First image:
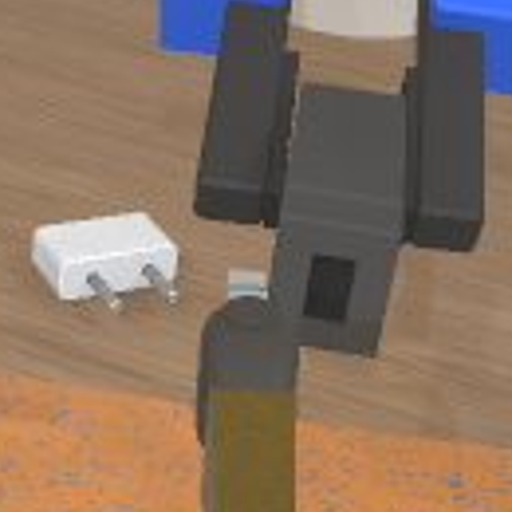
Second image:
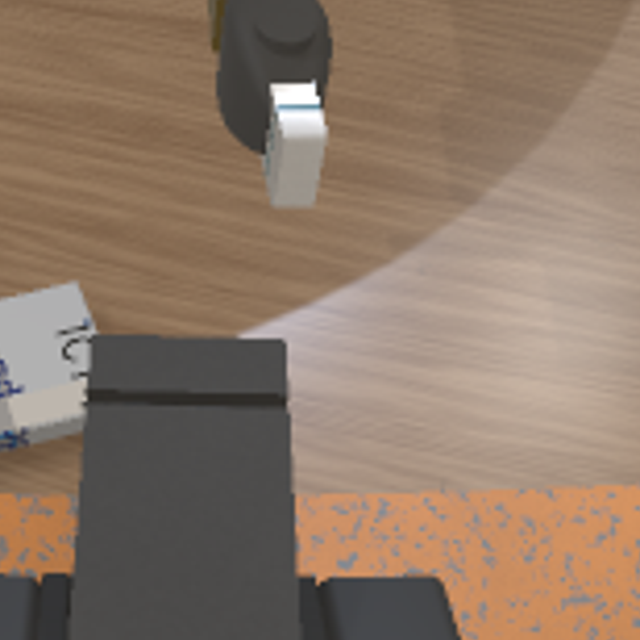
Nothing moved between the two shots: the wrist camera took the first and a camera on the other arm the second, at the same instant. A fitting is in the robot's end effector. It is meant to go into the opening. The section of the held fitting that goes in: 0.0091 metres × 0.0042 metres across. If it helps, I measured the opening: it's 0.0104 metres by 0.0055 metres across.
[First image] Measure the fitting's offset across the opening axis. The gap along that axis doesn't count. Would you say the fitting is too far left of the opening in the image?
Yes
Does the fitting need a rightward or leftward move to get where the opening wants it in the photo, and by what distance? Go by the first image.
Rightward, 10 mm
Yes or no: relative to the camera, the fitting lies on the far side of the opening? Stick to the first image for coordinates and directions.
No
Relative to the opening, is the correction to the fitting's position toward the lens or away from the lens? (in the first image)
Away from the lens
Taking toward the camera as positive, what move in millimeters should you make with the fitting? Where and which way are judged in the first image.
-11 mm
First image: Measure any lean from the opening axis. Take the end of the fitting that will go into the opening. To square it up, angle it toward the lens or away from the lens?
Toward the lens
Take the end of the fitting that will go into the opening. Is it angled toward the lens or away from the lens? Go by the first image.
Away from the lens
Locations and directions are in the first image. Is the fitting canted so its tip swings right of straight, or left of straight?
Left
